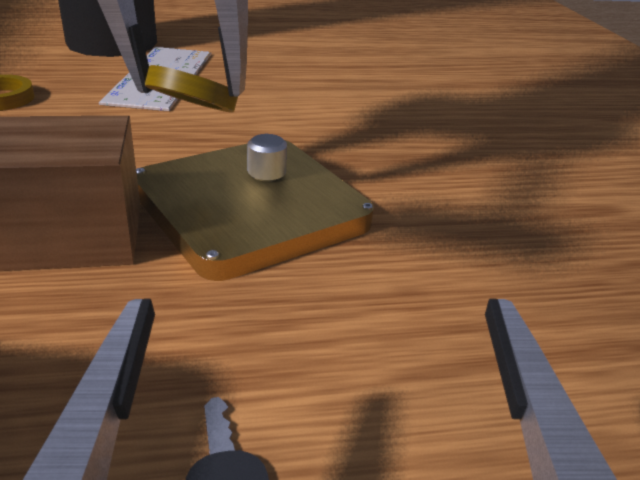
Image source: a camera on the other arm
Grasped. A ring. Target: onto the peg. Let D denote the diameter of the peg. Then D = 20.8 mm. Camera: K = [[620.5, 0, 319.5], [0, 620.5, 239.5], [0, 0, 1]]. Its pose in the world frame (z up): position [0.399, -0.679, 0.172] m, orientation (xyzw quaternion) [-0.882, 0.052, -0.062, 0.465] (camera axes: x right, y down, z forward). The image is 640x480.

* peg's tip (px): (267, 140)
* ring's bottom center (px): (190, 99)
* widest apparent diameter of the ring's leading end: 93 px
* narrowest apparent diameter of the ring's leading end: 7 px
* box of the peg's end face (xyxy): [251, 133, 283, 147]
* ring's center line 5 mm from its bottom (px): (192, 89)
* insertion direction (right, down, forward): [-0.06, 0.83, 0.56]
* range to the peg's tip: 33.1 cm
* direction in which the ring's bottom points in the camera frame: [-0.27, 0.96, 0.08]
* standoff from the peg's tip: 24 mm
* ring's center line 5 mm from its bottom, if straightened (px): (189, 89)
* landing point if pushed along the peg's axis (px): (192, 144)

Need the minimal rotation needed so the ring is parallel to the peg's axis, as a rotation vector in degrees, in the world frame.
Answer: [26, -17, 0]

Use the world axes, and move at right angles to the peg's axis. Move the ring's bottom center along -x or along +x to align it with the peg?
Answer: +x

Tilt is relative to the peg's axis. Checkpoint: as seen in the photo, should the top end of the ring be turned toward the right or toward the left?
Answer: left

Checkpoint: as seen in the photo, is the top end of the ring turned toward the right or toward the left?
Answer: right

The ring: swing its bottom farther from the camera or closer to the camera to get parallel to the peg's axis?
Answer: farther

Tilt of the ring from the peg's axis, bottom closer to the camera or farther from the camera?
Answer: closer

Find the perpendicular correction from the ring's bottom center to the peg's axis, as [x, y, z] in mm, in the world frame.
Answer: [38.4, 3.5, 0.0]

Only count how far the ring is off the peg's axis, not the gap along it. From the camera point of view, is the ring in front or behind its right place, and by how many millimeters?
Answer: In front, 4 mm

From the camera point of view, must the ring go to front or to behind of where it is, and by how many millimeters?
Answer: To behind, 4 mm

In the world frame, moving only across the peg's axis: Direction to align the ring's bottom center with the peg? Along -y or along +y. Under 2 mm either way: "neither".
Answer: +y
